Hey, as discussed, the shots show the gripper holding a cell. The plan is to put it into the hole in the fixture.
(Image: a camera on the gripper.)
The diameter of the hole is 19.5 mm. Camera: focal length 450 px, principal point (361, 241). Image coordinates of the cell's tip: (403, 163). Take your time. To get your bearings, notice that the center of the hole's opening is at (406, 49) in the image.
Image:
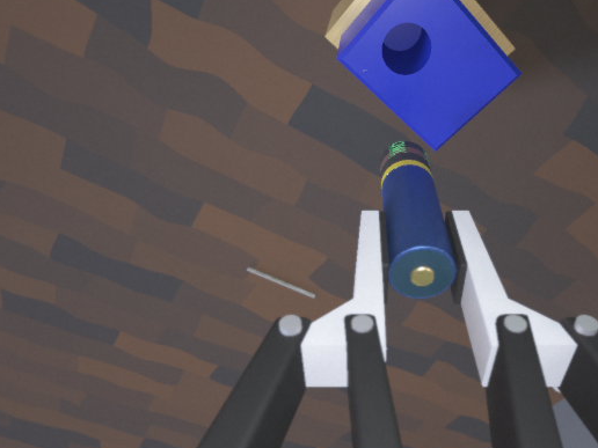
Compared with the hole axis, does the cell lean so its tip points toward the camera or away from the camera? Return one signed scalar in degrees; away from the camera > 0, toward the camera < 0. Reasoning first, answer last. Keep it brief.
If it were straight, the cell would be seen about 27° from end-on
It's seen about 27° from end-on
Its rear end leans 27 - 27 = 0°
Final answer: 0
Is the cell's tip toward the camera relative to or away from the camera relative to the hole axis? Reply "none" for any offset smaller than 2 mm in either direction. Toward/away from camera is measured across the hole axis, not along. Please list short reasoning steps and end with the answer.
Tip at (403, 163), hole at (406, 49)
Gap along the axis ≈ 30.5 mm
Pushed straight in, it lands at (399, 131)
Its miss has a component of 77.2 px away from the camera
Scale that way ≈ 2.39 px/mm
Offset = 77.2 / 2.39 = 32.3 mm
Final answer: away
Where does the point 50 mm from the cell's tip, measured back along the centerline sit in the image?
(416, 241)
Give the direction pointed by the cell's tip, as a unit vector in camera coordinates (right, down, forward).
[0.00, -0.60, 0.80]
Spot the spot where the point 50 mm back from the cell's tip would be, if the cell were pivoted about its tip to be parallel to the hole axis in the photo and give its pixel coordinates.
(415, 241)
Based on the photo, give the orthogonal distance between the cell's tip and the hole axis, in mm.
33.7 mm
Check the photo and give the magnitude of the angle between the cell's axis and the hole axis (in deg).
0°
